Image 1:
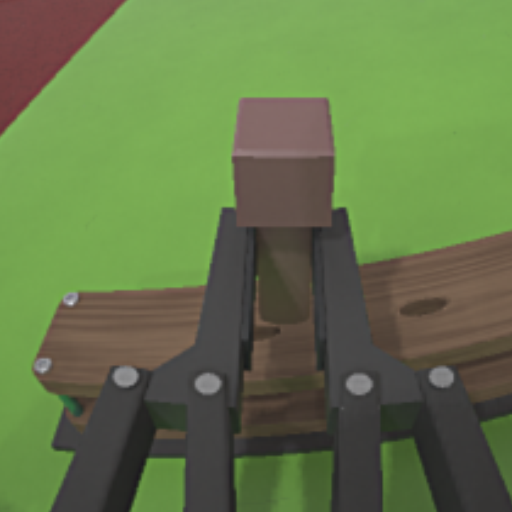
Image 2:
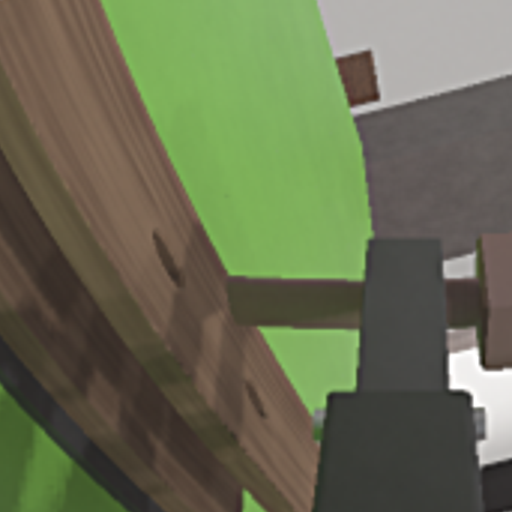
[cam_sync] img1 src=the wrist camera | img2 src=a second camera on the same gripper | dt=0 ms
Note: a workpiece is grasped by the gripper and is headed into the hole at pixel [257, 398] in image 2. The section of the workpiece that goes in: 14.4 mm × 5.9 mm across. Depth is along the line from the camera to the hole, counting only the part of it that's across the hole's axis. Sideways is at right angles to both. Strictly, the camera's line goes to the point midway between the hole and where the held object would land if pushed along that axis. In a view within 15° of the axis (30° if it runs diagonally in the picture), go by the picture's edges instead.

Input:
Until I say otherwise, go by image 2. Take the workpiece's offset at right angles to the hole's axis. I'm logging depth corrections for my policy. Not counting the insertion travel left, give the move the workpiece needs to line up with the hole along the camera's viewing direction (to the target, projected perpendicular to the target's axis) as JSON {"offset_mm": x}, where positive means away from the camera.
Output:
{"offset_mm": 33}

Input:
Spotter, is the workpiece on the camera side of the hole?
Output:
Yes

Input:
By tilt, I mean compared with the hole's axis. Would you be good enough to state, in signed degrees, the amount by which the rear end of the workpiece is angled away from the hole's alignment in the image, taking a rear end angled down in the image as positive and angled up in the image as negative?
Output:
+13°

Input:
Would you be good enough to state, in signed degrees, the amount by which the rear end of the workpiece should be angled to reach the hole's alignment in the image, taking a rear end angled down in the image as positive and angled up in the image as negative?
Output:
-13°

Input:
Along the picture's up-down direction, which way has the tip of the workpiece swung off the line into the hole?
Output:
Upward

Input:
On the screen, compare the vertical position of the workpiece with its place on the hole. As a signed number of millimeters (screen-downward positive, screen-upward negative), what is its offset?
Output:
-23 mm
